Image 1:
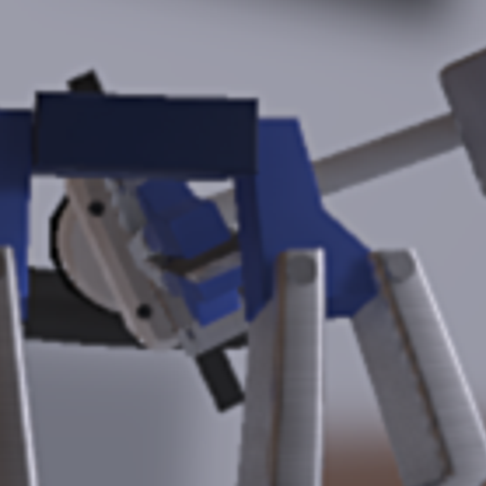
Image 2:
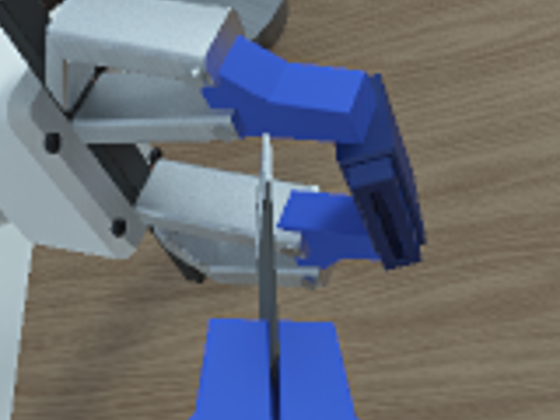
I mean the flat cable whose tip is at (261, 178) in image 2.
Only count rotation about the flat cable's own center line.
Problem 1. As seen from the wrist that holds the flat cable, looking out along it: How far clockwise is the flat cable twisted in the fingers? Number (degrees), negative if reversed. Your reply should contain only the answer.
-3

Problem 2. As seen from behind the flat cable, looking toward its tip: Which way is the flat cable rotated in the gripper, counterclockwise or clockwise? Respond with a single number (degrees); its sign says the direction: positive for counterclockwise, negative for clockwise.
3
